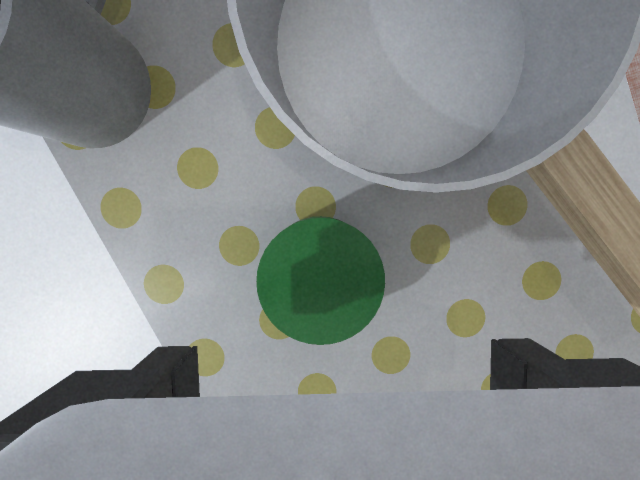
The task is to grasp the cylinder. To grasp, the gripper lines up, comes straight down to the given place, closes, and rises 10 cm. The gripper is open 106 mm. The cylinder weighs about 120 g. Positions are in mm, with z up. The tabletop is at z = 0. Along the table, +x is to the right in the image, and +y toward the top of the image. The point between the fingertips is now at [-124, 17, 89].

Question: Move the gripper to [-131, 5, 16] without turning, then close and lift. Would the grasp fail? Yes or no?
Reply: Yes

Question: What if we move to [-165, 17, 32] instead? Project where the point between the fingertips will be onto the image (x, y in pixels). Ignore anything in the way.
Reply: [258, 323]

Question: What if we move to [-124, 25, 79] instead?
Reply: [343, 340]

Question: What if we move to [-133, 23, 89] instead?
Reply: [320, 358]

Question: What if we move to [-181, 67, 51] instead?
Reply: [214, 229]

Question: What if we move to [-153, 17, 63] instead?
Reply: [273, 346]

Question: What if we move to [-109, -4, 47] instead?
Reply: [368, 373]

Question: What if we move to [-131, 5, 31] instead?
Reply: [323, 344]

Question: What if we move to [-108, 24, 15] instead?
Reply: [361, 301]
